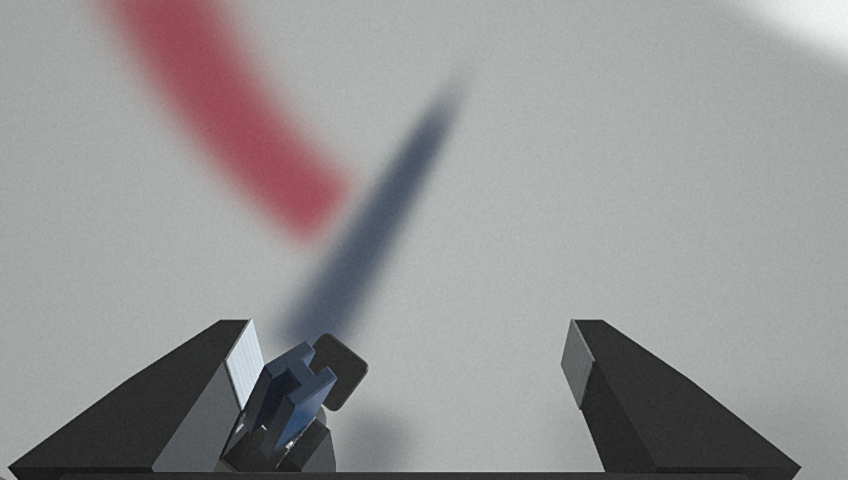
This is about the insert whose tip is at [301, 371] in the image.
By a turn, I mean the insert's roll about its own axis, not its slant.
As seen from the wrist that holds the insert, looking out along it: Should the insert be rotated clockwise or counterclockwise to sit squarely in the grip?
Clockwise
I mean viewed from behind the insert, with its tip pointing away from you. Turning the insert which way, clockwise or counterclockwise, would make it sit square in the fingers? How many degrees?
13 degrees clockwise
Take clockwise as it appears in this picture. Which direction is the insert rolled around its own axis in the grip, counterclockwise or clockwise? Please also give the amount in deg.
13 degrees clockwise
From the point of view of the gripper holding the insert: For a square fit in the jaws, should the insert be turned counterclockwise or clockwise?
Clockwise
